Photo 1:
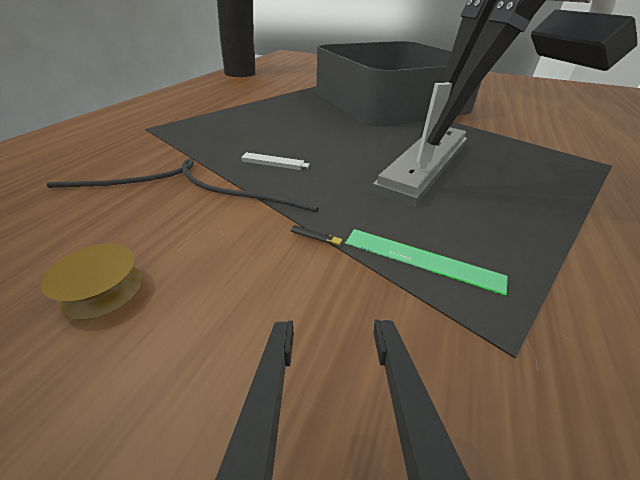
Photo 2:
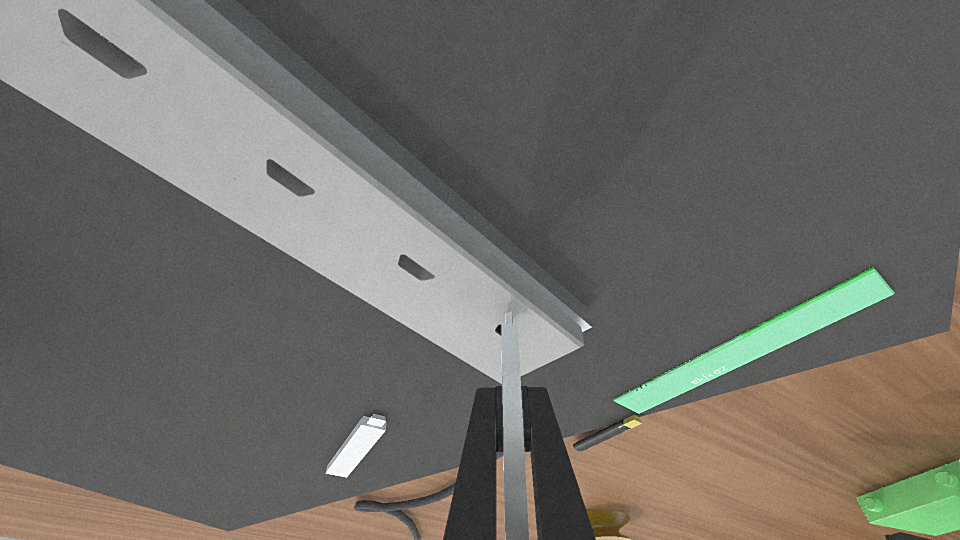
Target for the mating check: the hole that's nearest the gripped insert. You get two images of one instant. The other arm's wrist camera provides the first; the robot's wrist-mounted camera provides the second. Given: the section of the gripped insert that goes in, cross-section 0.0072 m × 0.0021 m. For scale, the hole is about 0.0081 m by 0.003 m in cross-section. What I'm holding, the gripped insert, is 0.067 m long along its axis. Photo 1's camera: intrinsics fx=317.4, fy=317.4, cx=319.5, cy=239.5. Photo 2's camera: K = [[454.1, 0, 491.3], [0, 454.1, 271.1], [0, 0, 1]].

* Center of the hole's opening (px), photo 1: [411, 171]
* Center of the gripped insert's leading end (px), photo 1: [421, 168]
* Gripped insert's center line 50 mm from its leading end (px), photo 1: [437, 107]
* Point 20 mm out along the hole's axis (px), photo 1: [416, 148]
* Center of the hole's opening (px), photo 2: [505, 333]
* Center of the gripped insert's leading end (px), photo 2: [508, 319]
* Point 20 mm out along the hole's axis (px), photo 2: [507, 392]
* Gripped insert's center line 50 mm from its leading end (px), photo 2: [515, 507]
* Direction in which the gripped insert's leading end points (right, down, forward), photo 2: [0.00, -0.69, 0.72]
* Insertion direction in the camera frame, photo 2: [-0.01, -0.70, 0.71]
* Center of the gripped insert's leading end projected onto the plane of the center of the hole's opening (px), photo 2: [508, 314]
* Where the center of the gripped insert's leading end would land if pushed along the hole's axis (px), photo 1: [421, 170]

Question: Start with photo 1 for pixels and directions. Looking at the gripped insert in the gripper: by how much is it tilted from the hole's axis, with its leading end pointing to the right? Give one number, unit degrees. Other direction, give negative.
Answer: 0

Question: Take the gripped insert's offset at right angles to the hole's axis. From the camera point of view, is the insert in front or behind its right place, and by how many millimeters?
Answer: Behind, 4.4 mm

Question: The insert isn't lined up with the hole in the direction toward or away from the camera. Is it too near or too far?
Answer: Too far

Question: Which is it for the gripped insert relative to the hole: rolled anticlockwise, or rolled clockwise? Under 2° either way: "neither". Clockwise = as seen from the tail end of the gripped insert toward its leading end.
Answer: Clockwise

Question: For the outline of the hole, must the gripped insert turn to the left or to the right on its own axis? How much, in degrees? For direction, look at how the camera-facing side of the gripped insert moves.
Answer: Right, 41°
